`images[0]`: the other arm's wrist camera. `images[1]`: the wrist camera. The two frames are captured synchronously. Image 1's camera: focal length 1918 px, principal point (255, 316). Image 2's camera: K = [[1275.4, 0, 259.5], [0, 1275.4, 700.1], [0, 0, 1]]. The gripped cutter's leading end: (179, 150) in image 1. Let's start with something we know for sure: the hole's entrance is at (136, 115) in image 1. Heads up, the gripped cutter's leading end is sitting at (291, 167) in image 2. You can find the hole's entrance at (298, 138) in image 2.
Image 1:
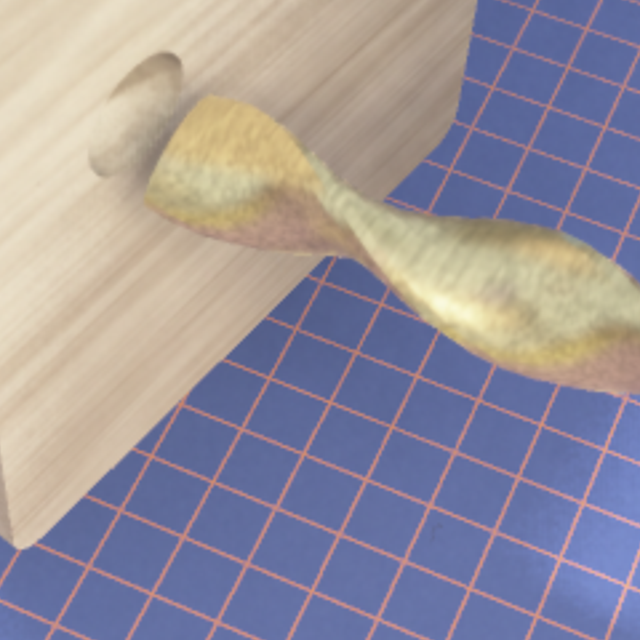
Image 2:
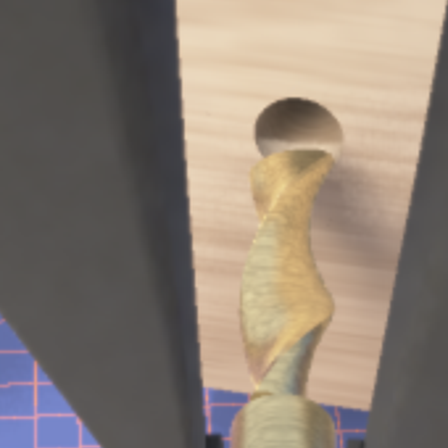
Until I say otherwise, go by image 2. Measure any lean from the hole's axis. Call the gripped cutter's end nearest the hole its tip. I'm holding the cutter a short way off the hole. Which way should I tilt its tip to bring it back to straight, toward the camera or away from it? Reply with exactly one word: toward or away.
toward

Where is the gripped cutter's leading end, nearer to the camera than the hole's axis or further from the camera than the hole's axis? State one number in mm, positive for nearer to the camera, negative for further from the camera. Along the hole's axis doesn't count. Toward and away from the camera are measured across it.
-0.8

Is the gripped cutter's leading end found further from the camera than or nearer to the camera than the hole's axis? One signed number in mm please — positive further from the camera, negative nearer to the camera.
0.8

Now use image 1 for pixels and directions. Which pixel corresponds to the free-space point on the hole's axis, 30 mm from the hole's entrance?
(403, 292)

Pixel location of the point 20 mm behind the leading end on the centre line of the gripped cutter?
(376, 234)

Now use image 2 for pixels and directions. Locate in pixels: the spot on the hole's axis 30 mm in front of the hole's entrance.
(262, 293)

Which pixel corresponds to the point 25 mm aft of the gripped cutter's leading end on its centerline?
(287, 286)

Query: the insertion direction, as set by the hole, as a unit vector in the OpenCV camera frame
[0.17, -0.88, 0.45]

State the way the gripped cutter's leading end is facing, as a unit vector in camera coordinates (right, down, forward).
[0.03, -0.84, 0.54]

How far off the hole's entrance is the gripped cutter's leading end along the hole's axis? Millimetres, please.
5.2 mm

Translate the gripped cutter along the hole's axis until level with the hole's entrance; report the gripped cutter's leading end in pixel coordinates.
(297, 142)

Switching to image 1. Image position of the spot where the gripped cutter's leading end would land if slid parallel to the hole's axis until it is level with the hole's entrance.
(135, 121)
